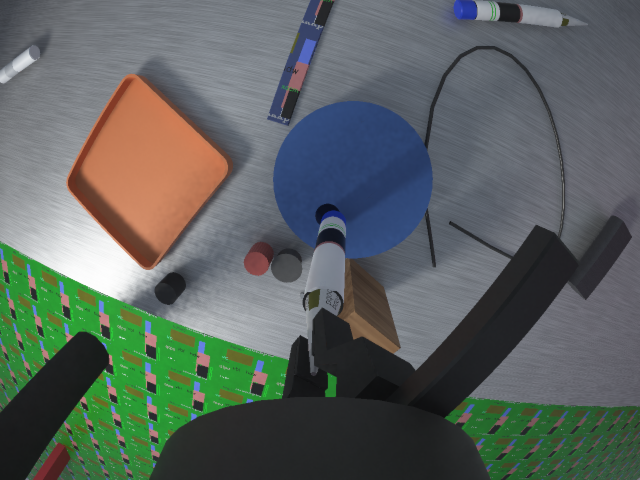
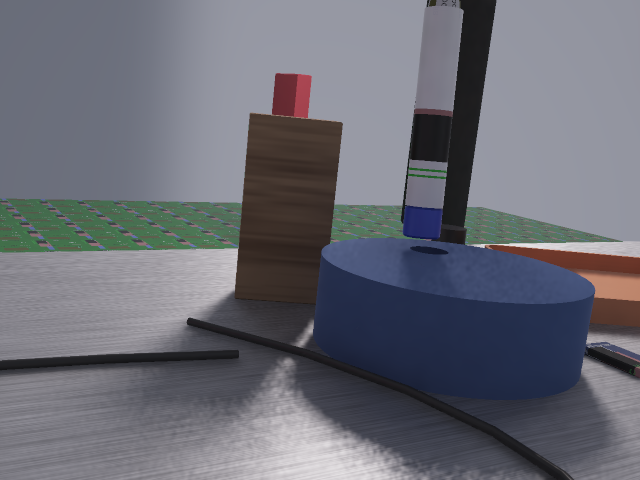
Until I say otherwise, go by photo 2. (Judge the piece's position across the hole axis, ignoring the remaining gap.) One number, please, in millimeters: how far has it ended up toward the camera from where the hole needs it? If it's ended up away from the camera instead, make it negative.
+2 mm

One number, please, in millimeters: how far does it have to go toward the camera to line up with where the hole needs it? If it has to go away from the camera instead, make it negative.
-2 mm

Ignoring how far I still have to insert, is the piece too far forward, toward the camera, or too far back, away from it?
It's too far forward.

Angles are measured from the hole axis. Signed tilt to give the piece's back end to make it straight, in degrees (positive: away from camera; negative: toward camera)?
-4°

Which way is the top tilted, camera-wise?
Away from the camera.

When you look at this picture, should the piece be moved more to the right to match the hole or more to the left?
right

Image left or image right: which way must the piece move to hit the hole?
Image right

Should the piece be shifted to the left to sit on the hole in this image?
No

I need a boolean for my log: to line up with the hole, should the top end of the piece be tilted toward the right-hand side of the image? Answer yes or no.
yes

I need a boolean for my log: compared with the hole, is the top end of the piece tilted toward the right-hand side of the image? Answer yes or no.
no
